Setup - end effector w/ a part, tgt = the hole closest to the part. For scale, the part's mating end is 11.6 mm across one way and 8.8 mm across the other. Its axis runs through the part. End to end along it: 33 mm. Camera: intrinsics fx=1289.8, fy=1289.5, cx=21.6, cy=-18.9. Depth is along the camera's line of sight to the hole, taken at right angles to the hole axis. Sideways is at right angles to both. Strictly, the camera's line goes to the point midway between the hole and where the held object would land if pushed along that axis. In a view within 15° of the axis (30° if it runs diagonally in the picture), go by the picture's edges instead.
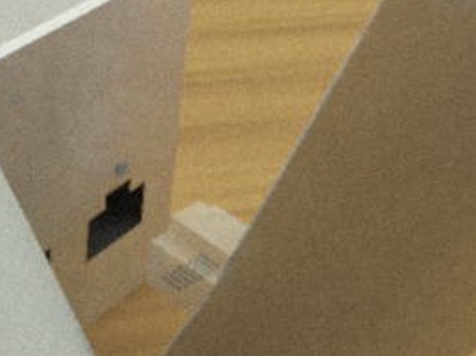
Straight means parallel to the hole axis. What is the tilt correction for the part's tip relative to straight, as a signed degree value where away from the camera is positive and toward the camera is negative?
-5.4°
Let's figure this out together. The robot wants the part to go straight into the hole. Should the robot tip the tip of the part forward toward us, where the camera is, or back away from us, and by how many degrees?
Forward toward us, 5.4 degrees.
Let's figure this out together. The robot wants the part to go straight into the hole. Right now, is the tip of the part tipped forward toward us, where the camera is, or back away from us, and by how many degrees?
Back away from us, 5.4 degrees.
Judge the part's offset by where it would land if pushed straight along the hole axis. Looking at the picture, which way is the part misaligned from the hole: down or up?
Up
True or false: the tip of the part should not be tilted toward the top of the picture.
True
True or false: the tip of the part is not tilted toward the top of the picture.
False
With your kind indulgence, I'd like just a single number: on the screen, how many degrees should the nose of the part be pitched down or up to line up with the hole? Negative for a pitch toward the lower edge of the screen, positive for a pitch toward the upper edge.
-5.4°
